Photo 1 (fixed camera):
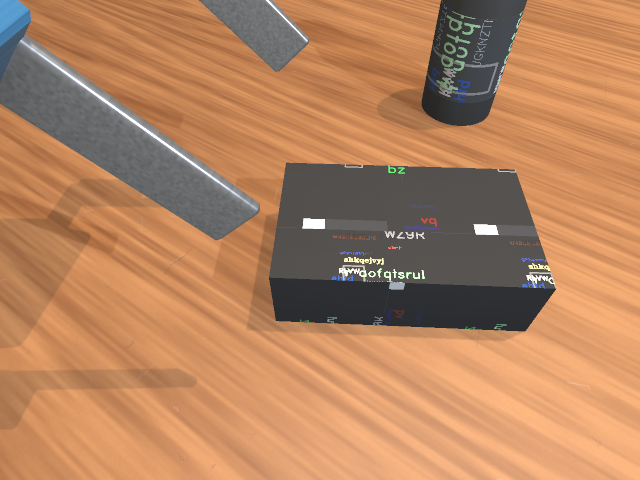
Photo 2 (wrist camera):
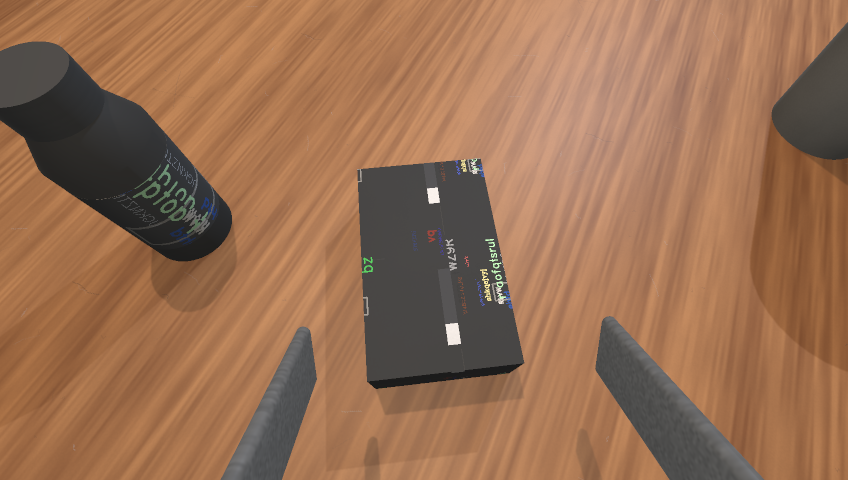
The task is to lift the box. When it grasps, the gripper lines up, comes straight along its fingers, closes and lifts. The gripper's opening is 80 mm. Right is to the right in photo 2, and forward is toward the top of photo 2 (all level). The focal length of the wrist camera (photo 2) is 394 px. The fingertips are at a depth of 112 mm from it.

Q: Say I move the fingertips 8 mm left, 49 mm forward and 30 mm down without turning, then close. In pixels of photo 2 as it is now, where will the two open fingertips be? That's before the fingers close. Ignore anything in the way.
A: (327, 240) and (524, 234)

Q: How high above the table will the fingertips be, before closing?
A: 42 mm

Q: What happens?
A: The fingers miss it, and close on air.

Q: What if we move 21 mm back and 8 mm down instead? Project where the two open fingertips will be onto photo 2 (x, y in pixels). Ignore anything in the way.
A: (312, 436) and (600, 425)

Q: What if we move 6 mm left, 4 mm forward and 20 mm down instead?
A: (314, 351) and (553, 343)

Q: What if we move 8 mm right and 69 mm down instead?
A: (372, 380) and (553, 374)

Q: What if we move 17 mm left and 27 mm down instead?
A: (286, 367) and (518, 359)
